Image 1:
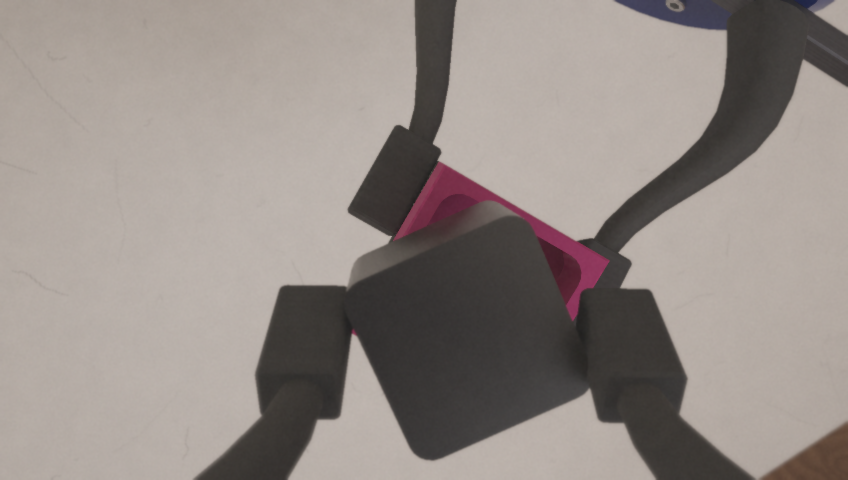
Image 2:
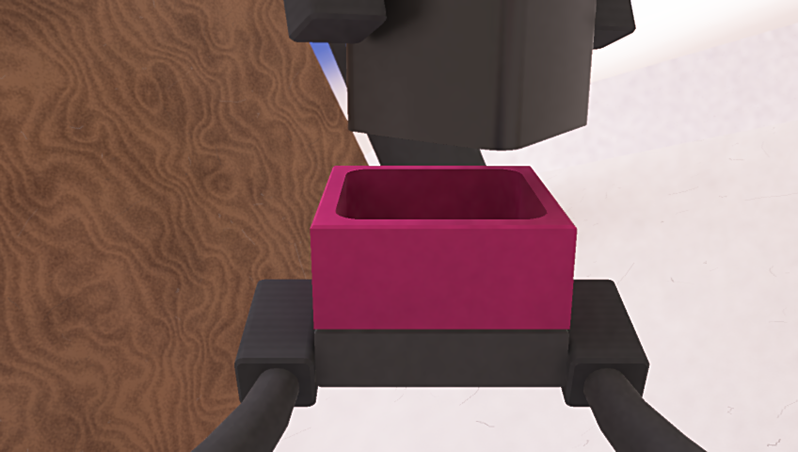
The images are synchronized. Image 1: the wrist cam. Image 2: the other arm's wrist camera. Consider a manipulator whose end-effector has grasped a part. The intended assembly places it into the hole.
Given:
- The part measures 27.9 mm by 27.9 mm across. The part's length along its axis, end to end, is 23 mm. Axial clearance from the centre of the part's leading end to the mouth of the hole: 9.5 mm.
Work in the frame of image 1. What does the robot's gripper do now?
Twist the part 36 deg counterclockwise, as seen from its back end. Move the part 0.5 cm right and 0.1 cm down in the image. Then slide it straight in.
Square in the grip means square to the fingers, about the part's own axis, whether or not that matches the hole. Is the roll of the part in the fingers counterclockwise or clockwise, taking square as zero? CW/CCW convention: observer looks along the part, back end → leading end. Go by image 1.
Counterclockwise
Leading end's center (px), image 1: (455, 303)
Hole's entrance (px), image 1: (479, 296)
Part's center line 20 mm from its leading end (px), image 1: (468, 334)
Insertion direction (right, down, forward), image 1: [-0.05, -0.13, 0.99]
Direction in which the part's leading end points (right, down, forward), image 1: [-0.05, -0.14, 0.99]
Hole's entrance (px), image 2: (437, 191)
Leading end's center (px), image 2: (469, 126)
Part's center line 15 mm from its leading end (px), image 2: (472, 22)
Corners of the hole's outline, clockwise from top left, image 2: (347, 168), (518, 168), (552, 219), (332, 219)
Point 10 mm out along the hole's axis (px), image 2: (438, 125)
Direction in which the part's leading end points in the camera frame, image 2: [0.00, 0.95, 0.30]
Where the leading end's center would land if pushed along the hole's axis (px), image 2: (467, 187)
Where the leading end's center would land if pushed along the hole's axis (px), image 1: (450, 292)
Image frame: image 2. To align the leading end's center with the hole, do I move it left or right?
Left
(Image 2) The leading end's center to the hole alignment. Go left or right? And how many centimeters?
Left, 0.5 cm
